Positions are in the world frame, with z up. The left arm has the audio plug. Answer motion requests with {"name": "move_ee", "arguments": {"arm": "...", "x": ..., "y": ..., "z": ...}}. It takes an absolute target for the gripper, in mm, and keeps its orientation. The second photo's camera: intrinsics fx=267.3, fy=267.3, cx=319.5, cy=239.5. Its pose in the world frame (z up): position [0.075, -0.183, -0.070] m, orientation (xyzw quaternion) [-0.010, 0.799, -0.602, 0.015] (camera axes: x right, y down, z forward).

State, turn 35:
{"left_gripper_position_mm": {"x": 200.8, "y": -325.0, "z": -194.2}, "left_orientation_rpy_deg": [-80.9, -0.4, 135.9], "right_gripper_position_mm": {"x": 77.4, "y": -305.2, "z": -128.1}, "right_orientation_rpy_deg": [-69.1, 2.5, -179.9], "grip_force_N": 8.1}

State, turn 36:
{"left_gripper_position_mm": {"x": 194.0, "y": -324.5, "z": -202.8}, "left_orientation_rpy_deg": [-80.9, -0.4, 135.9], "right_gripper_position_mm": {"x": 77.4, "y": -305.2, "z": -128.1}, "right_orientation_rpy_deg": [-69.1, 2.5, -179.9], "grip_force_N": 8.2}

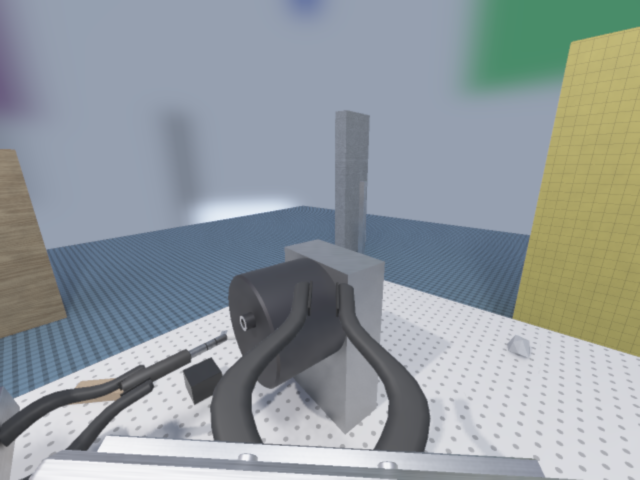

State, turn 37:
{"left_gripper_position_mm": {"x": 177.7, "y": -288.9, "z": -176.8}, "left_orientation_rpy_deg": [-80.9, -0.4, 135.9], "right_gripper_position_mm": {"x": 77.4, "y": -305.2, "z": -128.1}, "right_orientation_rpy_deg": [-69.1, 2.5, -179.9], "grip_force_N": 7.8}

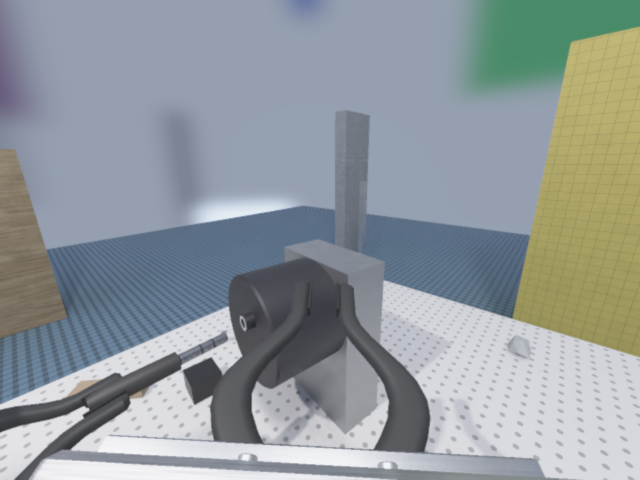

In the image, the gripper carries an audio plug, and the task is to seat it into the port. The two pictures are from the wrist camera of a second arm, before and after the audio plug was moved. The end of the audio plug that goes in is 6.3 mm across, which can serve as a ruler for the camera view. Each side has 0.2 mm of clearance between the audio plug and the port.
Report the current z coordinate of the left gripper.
-176.8
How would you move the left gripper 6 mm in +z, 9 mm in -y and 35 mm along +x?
{"name": "move_ee", "arguments": {"arm": "left", "x": 212.7, "y": -297.9, "z": -170.8}}
